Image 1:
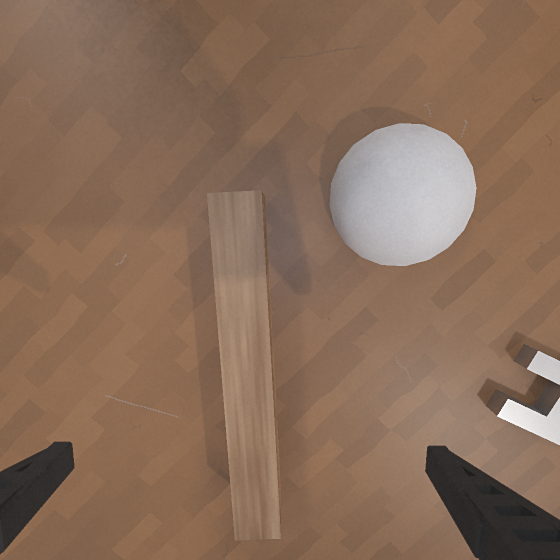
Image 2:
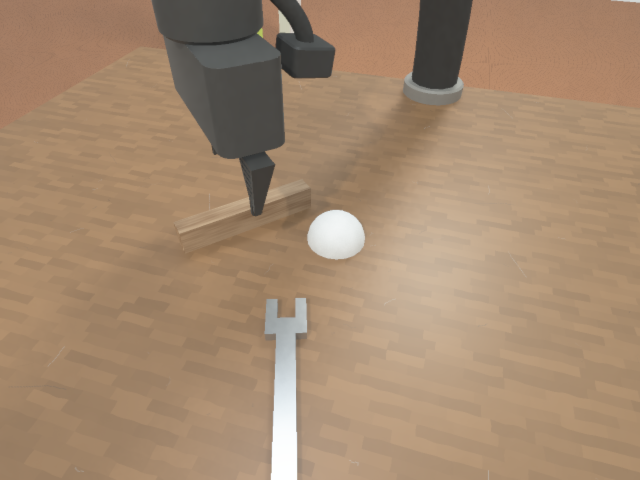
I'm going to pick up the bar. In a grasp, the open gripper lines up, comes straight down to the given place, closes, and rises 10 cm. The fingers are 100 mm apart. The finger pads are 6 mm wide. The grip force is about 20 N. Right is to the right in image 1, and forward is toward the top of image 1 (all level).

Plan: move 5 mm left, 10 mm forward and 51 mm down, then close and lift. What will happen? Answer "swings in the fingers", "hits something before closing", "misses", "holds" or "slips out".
holds
